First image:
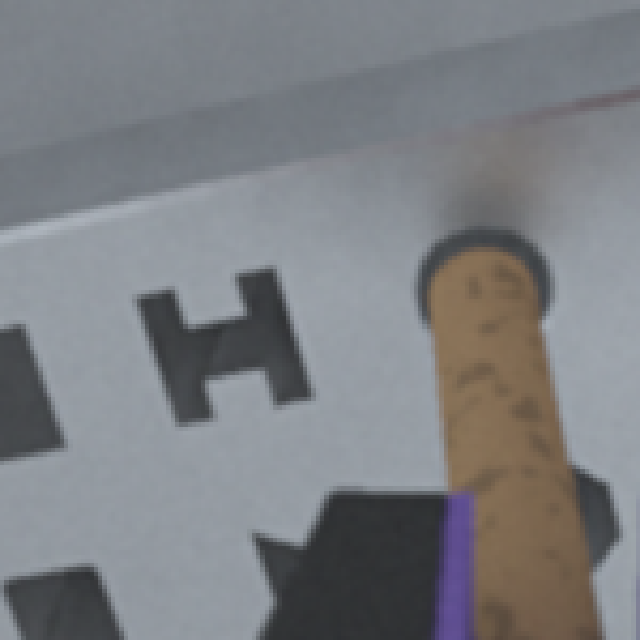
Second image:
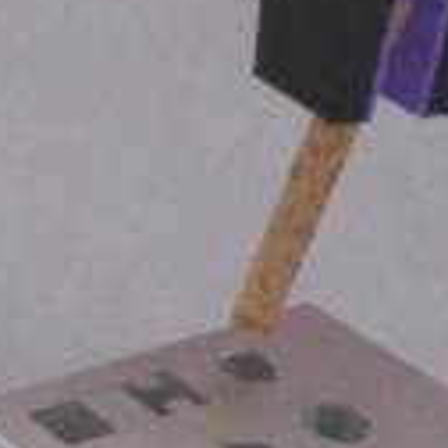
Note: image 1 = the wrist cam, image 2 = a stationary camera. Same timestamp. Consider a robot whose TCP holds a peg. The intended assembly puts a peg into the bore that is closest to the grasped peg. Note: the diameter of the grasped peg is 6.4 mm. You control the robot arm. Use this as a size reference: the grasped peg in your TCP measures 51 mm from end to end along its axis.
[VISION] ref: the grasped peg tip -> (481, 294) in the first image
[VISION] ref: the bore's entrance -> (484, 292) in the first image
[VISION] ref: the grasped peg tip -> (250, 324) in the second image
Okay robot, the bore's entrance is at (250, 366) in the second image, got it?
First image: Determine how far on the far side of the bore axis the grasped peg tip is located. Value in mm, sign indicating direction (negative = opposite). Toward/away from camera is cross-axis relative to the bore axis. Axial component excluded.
-2.2
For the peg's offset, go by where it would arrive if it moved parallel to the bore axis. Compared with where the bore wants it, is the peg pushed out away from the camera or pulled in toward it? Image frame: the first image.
Pulled in
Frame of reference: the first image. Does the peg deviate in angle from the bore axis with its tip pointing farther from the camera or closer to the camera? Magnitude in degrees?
closer, 6 degrees
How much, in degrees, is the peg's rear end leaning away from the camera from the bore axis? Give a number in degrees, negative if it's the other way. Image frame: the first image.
6
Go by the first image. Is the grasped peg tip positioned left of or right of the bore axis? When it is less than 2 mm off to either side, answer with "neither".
neither
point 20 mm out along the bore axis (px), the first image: (477, 433)
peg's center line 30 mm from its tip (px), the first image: (526, 594)
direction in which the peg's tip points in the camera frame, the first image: [-0.09, -0.47, 0.88]
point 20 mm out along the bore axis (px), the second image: (282, 241)
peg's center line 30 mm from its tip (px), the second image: (328, 139)
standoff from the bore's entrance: 5.5 mm
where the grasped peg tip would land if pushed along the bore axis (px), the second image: (242, 358)
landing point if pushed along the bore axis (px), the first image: (483, 260)
